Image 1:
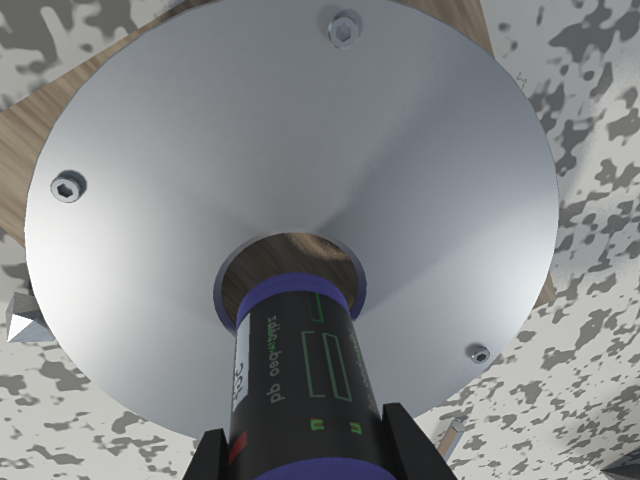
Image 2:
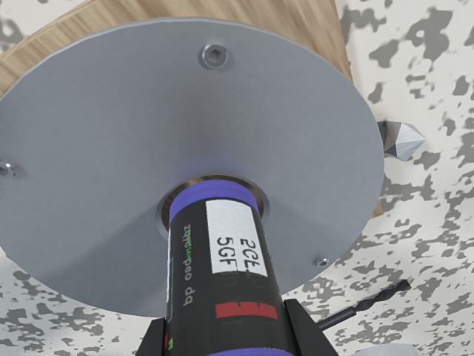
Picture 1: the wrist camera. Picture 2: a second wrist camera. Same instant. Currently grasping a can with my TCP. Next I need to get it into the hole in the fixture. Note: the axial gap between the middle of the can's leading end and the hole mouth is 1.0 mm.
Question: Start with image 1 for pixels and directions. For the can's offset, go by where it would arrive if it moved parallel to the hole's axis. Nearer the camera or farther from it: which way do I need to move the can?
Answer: Nearer the camera.
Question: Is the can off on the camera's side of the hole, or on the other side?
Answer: the other side
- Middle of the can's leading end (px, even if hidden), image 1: x=292, y=314
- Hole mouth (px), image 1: x=291, y=296
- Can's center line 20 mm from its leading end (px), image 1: x=298, y=367
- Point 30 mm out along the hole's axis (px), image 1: x=301, y=379
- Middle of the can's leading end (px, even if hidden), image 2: x=213, y=209
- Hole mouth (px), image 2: x=214, y=217
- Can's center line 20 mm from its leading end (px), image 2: x=219, y=255
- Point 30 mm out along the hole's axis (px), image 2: x=222, y=291
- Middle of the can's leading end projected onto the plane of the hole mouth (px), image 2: x=213, y=207
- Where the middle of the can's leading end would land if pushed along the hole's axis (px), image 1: x=292, y=312
